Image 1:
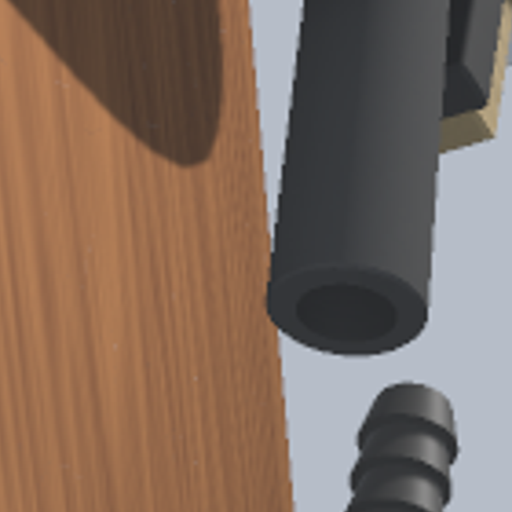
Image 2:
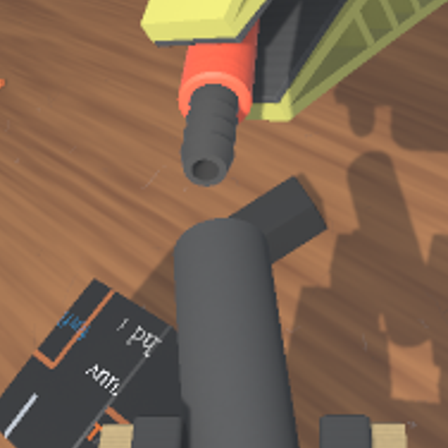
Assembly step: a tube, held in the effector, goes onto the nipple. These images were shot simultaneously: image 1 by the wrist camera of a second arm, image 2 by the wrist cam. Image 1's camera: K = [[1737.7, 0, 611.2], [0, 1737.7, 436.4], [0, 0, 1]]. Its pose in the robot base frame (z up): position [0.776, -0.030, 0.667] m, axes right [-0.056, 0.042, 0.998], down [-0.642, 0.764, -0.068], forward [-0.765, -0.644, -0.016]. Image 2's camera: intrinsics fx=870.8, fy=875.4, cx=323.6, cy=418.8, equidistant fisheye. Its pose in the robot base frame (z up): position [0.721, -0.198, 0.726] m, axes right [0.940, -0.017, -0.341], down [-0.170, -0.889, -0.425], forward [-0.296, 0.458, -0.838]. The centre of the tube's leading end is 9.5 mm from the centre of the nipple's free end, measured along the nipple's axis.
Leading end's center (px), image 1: (346, 313)
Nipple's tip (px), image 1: (413, 408)
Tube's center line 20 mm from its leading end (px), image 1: (365, 120)
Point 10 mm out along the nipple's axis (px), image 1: (429, 310)
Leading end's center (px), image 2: (221, 251)
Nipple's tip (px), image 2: (205, 170)
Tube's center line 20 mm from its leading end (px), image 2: (233, 371)
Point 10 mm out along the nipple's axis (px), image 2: (198, 221)
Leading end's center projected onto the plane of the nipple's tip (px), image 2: (225, 202)
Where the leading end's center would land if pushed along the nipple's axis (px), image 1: (327, 406)

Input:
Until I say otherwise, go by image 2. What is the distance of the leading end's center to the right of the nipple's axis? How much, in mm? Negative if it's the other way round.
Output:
3.4

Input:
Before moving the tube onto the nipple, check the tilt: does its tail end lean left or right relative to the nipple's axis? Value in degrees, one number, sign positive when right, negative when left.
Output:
8

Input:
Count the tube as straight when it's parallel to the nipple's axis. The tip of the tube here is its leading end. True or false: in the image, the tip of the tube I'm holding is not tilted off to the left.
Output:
False

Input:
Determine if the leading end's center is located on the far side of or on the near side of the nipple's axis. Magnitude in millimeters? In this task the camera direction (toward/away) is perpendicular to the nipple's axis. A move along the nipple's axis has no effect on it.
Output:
5.6 mm to the far side

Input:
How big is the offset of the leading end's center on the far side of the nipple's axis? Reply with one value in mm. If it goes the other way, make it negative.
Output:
5.6

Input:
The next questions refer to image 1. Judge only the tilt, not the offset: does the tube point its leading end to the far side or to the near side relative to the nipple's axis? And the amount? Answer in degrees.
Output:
6° to the far side

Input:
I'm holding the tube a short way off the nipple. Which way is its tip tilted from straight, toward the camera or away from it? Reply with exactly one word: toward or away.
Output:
away
